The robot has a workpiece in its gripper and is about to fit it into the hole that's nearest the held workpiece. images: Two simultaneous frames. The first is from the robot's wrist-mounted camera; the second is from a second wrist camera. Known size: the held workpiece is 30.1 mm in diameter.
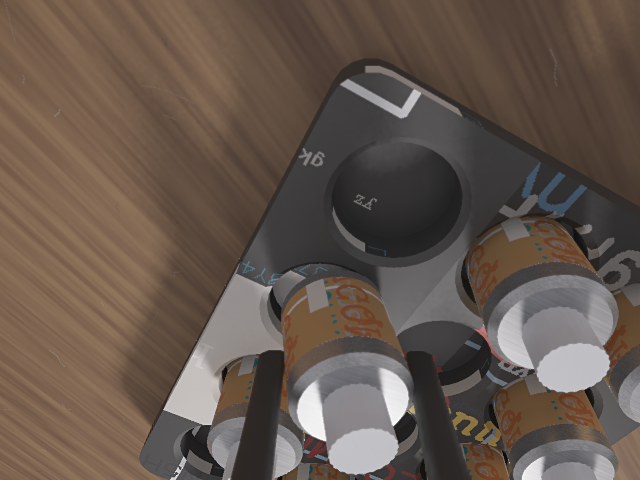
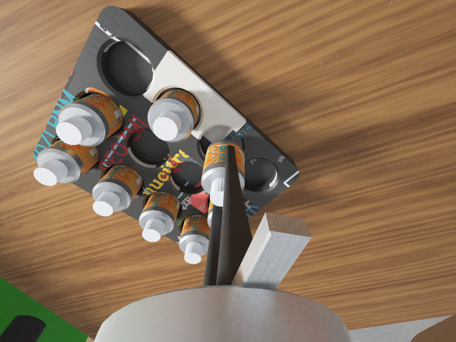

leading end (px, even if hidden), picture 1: (331, 308)
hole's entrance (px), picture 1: (322, 314)
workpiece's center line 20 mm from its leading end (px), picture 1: (342, 356)
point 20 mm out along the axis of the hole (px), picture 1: (317, 362)
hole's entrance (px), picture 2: (220, 147)
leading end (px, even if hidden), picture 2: (225, 153)
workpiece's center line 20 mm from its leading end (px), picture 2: (224, 169)
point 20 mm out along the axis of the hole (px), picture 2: (219, 159)
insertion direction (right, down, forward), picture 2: [0.01, -0.51, 0.86]
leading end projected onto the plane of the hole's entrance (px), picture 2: (225, 152)
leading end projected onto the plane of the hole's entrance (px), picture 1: (331, 302)
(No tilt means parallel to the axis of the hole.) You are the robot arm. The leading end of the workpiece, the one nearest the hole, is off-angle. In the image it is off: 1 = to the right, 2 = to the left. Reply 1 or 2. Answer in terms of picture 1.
2
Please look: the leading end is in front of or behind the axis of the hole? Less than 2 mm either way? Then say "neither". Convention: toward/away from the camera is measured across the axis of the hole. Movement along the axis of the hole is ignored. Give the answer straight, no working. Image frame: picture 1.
in front
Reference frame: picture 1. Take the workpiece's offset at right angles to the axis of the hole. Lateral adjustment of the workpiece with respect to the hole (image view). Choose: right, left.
Left
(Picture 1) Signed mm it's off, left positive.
-2.7 mm
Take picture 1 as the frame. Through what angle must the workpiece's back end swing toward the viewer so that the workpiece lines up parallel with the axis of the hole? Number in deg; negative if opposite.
-2
